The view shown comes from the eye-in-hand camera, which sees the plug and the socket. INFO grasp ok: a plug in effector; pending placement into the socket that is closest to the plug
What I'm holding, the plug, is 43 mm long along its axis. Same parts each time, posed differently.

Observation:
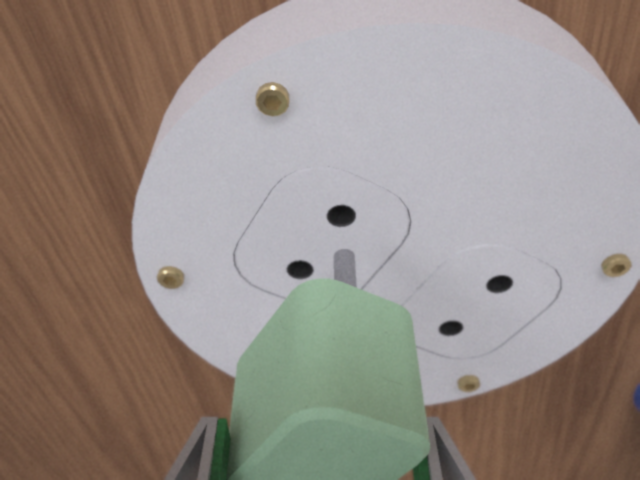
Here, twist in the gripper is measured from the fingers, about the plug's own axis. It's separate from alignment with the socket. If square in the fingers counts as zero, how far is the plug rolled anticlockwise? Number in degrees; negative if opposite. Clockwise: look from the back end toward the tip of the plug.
-29

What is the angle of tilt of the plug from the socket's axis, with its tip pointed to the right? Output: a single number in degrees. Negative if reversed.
0

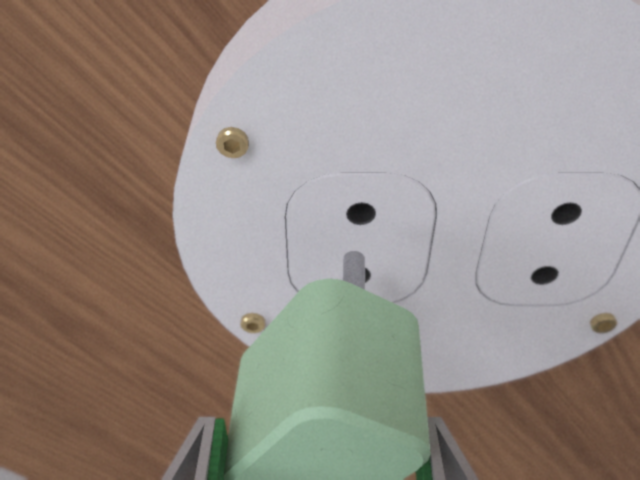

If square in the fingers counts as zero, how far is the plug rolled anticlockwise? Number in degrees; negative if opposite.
-31

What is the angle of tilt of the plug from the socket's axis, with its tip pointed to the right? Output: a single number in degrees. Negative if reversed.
3
